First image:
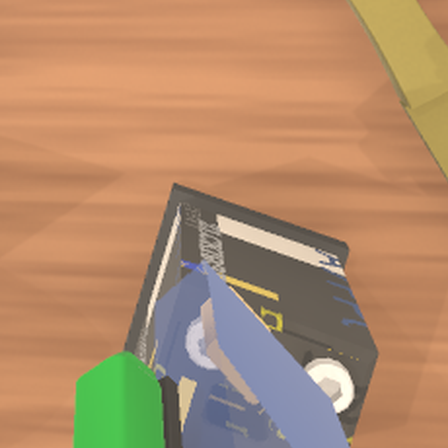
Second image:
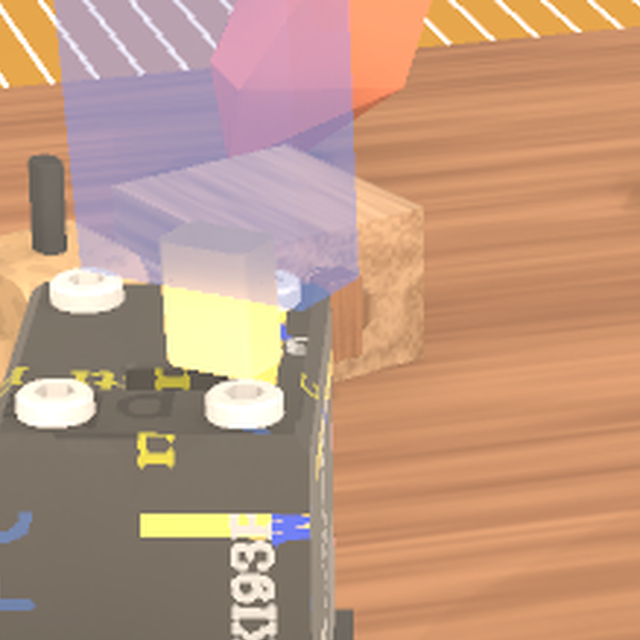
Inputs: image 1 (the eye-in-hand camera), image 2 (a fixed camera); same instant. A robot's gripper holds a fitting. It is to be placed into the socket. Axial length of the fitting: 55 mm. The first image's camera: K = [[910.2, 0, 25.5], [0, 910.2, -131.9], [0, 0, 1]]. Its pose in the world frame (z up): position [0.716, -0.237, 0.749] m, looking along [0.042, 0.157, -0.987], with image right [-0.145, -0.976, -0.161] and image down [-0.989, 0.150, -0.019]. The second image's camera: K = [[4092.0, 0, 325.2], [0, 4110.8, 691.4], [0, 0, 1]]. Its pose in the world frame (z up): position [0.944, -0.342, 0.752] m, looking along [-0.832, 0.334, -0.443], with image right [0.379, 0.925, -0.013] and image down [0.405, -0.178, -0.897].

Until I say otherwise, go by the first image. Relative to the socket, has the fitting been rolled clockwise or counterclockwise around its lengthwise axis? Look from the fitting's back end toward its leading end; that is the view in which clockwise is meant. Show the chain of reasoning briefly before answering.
Across its leading end, its midline runs from (220, 332) to (250, 307)
Matched to the socket, that would run from (229, 338) to (241, 301)
So it's rolled about 30° clockwise
=> Clockwise
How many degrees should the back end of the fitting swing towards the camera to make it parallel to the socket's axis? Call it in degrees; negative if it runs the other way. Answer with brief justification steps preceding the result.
If it were straight, the fitting would be seen about 25° from end-on
It's seen about 26° from end-on
Its back end leans 26 - 25 = 1° farther from the camera, so its leading end points closer to the camera
=> 1
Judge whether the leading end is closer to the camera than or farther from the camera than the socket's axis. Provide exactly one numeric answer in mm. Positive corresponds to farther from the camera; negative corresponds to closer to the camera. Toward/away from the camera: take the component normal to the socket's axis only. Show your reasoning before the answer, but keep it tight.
The first image: leading end at (235, 320), socket at (240, 413)
The second image: leading end at (224, 361), socket at (174, 376)
Let g be the gap along the axis, d the offset away from the first image's camera, and s the offset to the right in the first image
s ≈ 0.9 mm
In the first image it looks -10.0 mm out along the axis: 0.49 g + 0.87 d - 0.01 s = -10.0
In the second image it looks 1.0 mm out along the axis: 0.93 g + 0.35 d - 0.12 s = 1.0
Solving: g = 7.0 mm, d = -15.4 mm
=> -15.4
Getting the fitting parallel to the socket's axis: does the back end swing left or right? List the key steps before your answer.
Leading end at (235, 320)
20 mm back along its center line: (255, 415)
If it were straight, that would be at (248, 411)
The difference has a component of 7.2 px right
At about 9.89 px/mm, that's 7.2 / 9.89 = 0.7 mm
Its back end leans asin(0.7 / 20) = 2° that way, so its leading end points left
=> Left
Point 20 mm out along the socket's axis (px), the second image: (167, 145)
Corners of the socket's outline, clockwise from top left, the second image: (125, 364), (228, 364), (224, 389), (119, 388)
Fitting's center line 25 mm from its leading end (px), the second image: (203, 55)
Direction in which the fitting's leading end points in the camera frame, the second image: [0.05, 0.90, 0.44]
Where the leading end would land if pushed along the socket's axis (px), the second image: (227, 445)
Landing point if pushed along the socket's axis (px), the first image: (231, 294)
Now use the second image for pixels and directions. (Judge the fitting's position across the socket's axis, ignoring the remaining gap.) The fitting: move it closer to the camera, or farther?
Farther
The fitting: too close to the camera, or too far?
Too close
